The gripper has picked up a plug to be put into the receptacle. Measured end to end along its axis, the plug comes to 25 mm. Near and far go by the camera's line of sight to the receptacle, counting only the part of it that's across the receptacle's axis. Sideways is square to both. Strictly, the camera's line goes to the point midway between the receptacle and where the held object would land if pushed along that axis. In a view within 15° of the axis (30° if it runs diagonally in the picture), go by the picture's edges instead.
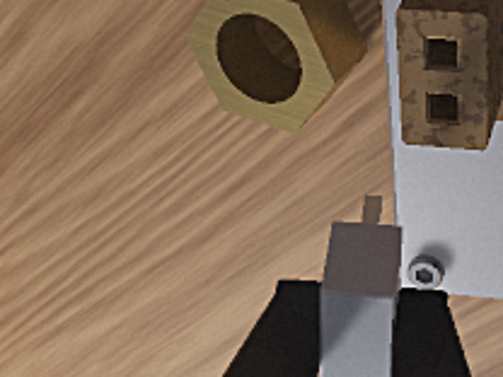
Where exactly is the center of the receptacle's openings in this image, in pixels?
(442,82)

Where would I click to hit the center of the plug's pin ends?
(372,226)

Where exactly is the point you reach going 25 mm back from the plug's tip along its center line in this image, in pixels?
(356,345)

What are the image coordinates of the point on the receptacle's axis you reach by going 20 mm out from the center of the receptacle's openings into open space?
(411,159)

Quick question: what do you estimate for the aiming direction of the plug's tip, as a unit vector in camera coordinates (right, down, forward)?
[0.02, -0.64, 0.76]

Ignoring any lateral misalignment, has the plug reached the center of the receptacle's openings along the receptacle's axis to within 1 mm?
no

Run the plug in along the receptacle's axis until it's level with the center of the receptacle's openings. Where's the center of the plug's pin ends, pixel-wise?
(383,199)

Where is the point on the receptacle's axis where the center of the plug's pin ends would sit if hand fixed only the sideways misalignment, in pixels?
(432,107)

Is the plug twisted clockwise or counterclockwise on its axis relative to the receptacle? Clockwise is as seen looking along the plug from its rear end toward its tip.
clockwise

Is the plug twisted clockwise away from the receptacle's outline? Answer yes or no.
Yes

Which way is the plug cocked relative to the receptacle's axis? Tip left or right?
left

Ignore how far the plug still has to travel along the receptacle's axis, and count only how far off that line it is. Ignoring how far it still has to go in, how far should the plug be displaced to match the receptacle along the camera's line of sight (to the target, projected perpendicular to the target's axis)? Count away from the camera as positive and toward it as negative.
-21 mm

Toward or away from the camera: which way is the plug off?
Away from the camera
